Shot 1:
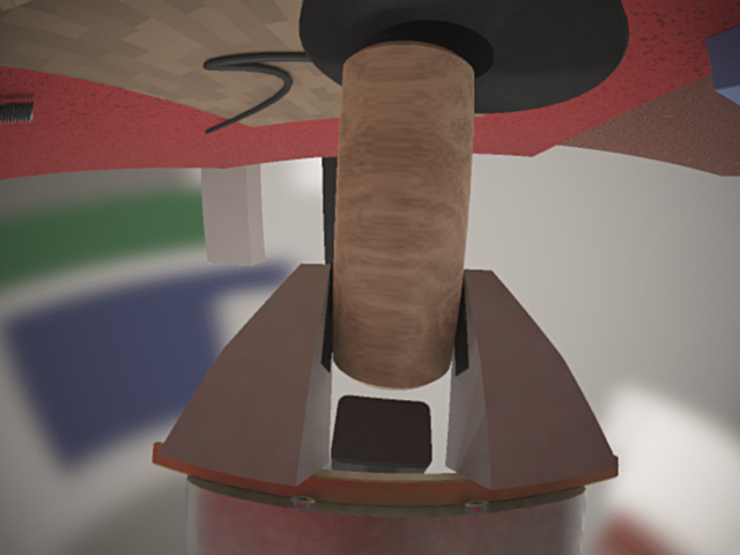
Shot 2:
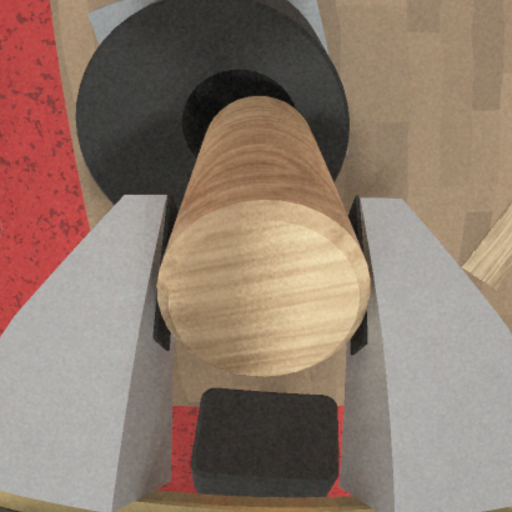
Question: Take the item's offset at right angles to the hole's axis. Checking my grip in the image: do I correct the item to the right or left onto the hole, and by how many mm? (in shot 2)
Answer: Left, 6.0 mm
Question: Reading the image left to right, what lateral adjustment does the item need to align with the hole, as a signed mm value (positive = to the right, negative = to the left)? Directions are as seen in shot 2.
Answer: -6.0 mm
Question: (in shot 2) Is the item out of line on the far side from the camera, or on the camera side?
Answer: On the far side from the camera, 4.3 mm.
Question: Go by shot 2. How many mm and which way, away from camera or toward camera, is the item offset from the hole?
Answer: 4.3 mm away from the camera.
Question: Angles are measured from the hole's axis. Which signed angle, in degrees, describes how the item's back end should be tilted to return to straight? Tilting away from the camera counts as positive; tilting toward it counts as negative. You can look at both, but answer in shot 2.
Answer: +8°
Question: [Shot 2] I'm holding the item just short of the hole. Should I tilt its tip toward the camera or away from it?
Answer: Toward the camera.
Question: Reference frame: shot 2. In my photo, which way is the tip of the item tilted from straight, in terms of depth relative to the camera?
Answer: Away from the camera
